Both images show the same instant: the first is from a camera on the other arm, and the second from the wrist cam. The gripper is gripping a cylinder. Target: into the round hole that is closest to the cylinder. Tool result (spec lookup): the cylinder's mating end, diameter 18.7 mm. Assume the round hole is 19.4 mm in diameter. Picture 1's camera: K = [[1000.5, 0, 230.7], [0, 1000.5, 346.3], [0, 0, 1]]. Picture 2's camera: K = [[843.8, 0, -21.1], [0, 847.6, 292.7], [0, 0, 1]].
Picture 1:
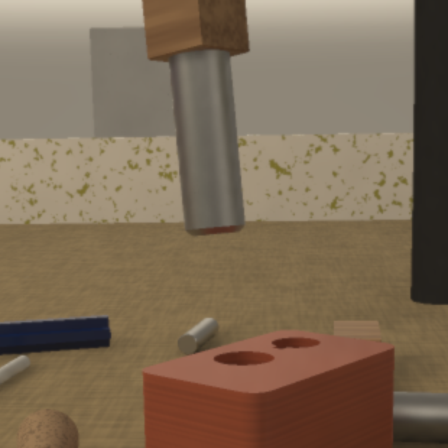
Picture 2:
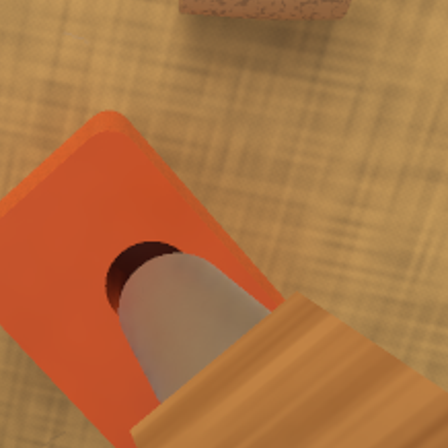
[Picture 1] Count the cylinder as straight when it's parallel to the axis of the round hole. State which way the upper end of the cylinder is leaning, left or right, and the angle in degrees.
Left, 4 degrees
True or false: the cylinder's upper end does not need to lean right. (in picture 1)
false
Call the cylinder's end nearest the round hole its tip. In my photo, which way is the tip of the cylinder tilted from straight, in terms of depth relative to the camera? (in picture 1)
Toward the camera
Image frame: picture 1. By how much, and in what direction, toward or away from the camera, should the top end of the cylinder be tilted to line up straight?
7° toward the camera
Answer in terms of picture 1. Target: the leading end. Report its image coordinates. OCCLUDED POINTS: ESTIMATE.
(215, 234)
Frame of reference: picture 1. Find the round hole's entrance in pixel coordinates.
(243, 358)
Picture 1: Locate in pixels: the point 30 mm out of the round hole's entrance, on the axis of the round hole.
(242, 263)
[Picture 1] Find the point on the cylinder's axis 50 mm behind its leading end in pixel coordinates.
(200, 68)
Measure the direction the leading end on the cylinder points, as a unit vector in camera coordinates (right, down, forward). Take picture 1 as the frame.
[0.09, 0.99, 0.10]
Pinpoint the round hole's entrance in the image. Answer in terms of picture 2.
(151, 285)
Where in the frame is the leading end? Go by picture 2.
(172, 306)
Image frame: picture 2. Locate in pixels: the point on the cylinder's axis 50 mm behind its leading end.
(266, 421)
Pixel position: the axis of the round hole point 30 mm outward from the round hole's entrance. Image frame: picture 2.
(159, 332)
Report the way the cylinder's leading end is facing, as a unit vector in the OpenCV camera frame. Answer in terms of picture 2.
[0.02, -0.23, 0.97]
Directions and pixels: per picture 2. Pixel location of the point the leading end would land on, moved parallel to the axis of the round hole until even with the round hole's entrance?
(158, 248)
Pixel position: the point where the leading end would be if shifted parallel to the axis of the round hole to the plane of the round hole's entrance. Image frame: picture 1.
(218, 358)
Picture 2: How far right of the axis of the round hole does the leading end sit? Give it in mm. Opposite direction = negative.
3
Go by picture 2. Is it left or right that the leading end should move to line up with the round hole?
Left
